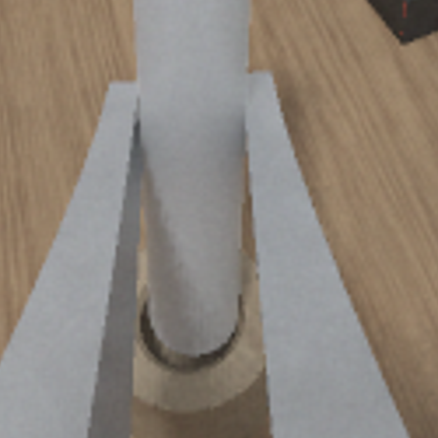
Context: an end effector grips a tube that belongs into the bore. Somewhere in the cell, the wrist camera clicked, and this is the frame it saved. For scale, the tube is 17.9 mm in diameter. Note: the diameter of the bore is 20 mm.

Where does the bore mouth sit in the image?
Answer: (188, 316)
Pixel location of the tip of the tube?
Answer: (193, 310)
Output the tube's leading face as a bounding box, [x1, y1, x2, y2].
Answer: [149, 268, 238, 354]
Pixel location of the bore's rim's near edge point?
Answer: (194, 366)
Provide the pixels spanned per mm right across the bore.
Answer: 5.0
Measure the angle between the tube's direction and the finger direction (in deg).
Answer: 71°
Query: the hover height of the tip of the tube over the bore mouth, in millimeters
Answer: 2.2 mm
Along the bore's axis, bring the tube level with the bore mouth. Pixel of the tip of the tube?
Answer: (194, 315)
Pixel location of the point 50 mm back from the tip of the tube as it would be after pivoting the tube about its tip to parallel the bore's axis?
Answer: (175, 156)
